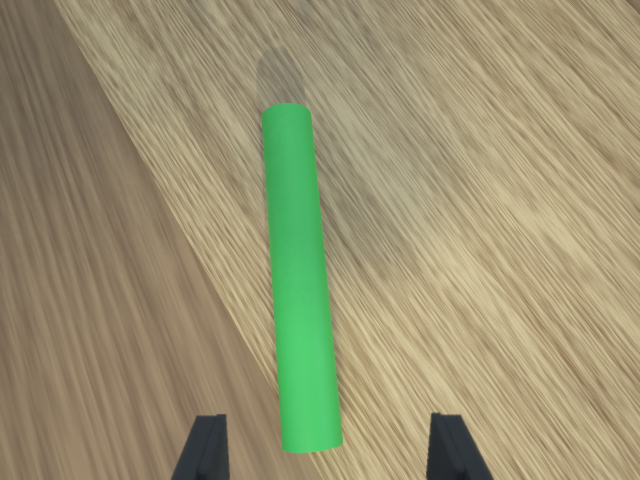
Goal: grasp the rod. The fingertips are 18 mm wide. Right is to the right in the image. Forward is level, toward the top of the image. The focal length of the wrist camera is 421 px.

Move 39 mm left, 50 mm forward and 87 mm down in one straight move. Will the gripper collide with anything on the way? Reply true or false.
true

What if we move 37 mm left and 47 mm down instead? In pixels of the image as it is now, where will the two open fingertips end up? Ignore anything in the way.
[147, 417] and [285, 416]

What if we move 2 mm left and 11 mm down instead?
[230, 436] and [411, 435]

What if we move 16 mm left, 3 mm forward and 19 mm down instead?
[186, 420] and [354, 419]
